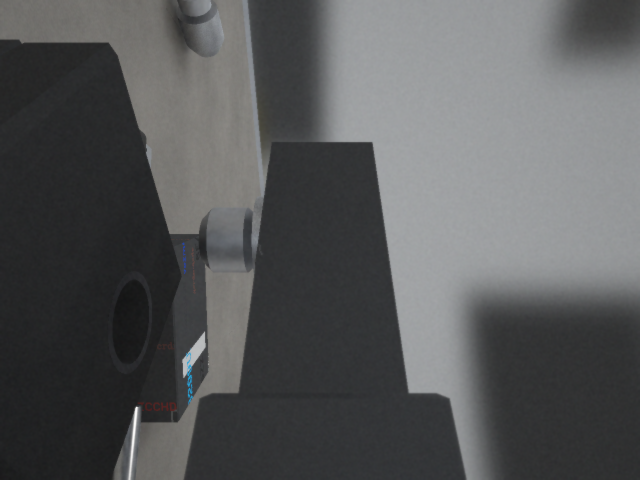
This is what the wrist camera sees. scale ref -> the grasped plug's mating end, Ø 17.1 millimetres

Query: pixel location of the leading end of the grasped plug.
(205,240)
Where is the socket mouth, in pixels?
(132,321)
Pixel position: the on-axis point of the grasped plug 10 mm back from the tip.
(243,240)
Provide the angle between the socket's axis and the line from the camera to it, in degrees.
67
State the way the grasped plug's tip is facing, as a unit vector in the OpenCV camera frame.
[-1.00, 0.00, 0.00]
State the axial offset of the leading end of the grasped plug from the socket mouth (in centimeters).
0.96
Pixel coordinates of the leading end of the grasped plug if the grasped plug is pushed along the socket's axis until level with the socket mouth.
(168,240)
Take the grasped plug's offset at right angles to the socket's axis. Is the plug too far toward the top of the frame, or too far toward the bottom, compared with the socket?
Too far toward the top
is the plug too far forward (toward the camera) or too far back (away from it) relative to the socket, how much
too far back, 20.2 mm
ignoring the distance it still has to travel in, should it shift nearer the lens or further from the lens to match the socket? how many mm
nearer the lens, 20.2 mm
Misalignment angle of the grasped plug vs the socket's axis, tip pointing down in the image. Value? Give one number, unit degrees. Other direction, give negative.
0
